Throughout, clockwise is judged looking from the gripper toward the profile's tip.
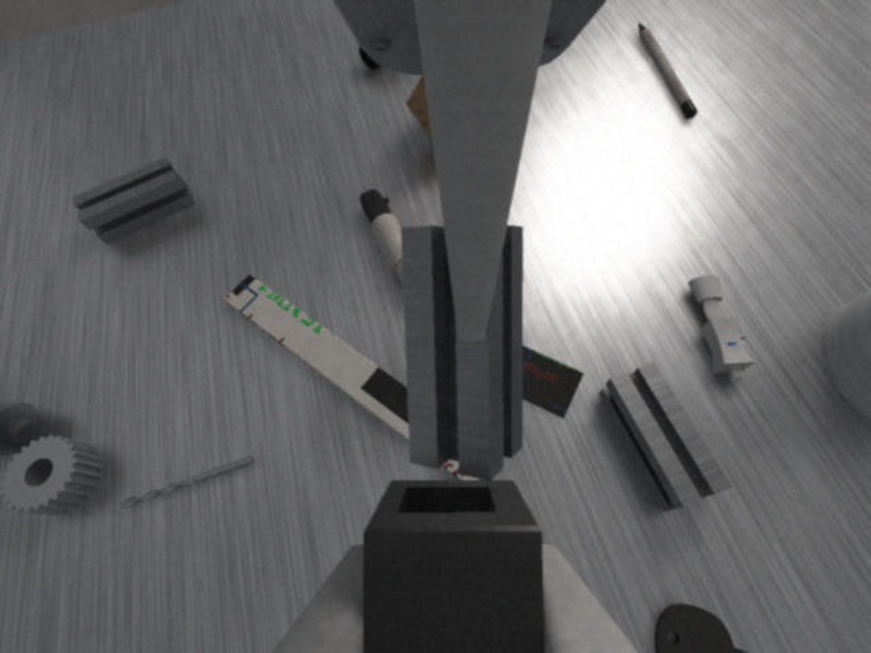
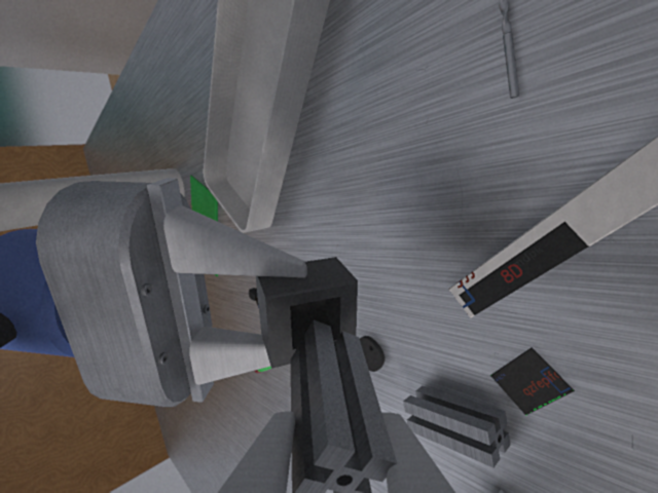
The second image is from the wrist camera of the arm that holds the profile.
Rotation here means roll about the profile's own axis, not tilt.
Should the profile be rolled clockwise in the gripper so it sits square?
No
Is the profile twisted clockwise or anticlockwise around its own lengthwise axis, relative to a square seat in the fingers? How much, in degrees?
28 degrees clockwise
